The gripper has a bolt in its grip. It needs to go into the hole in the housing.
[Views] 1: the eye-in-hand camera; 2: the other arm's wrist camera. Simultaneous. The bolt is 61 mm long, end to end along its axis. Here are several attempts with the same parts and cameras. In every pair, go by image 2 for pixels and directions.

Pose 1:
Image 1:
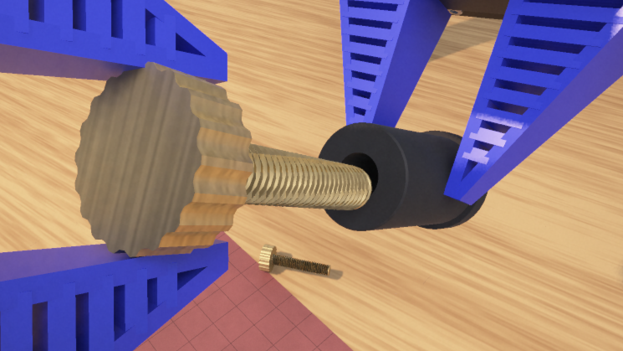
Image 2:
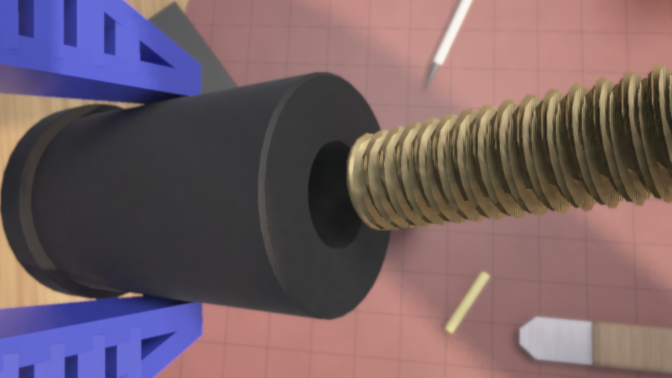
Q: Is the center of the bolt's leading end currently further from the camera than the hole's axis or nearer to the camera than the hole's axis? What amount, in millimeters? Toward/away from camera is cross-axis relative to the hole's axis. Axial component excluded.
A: 2.4 mm further

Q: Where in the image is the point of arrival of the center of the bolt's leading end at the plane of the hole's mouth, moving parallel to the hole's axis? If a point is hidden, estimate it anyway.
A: (350, 183)

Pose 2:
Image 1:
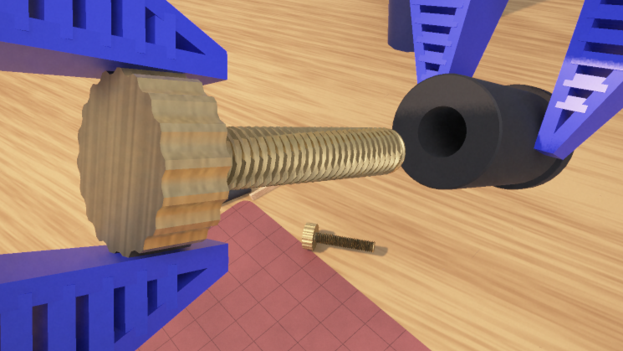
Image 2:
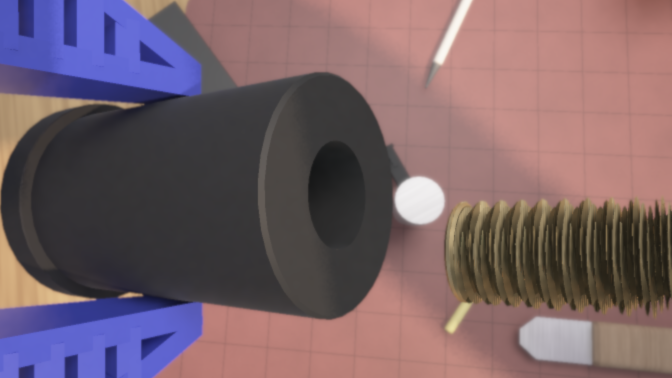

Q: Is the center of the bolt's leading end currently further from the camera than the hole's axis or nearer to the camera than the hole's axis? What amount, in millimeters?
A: 6.3 mm further

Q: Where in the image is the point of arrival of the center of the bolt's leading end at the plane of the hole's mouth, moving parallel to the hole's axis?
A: (369, 248)

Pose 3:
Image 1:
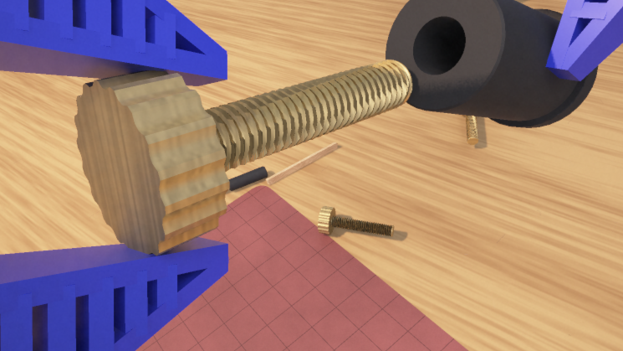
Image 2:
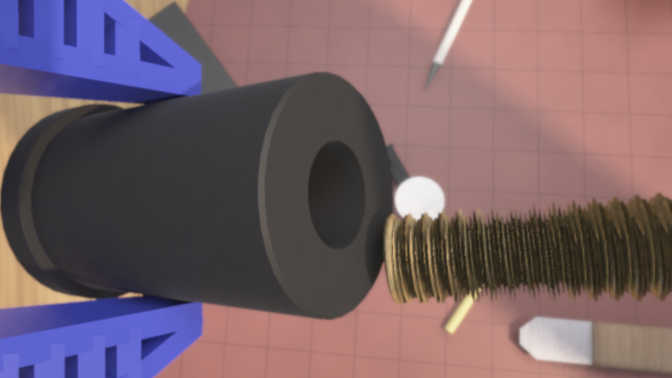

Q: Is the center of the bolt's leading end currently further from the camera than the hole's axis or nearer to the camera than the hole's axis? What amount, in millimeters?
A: 8.9 mm further

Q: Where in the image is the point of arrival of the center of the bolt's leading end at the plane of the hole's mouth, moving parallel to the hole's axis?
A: (380, 258)

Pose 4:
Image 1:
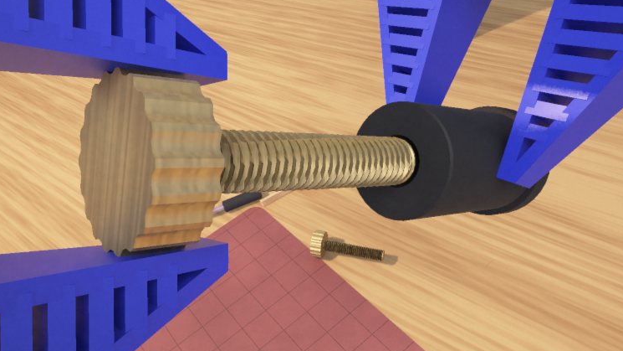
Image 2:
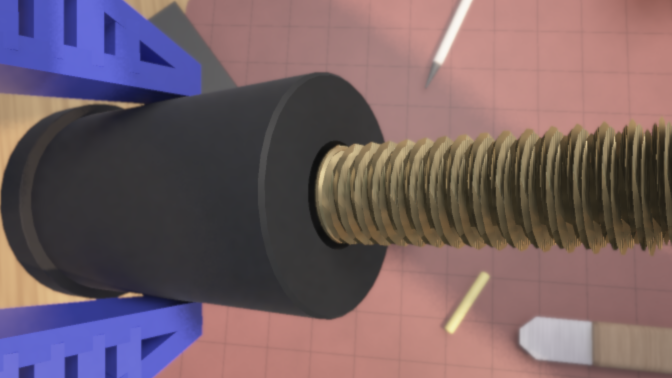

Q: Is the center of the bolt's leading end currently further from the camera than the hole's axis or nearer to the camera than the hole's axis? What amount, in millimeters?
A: 0.0 mm

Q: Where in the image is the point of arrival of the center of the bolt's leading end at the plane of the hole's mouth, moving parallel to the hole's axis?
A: (338, 194)

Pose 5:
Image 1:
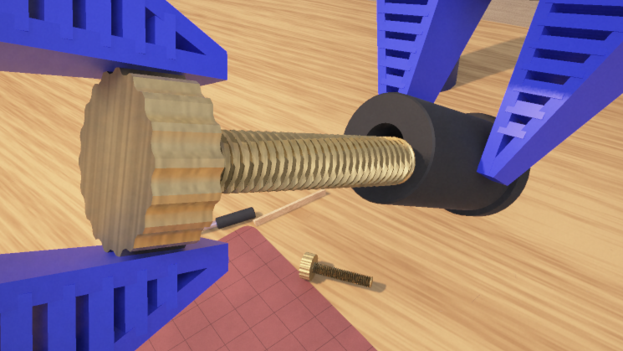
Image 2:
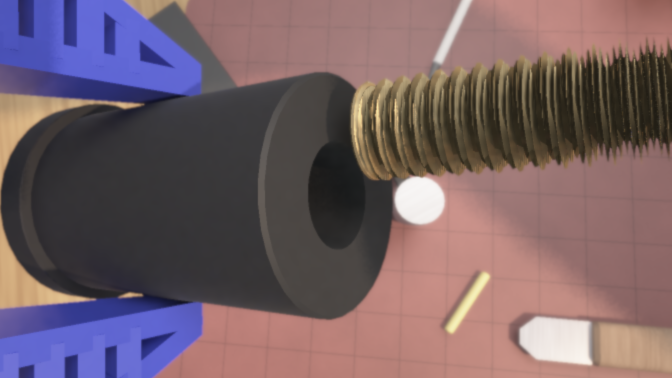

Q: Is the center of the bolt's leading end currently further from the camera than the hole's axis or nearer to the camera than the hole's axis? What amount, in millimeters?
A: 1.9 mm further

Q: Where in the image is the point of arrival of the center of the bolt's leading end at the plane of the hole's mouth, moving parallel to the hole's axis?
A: (344, 134)
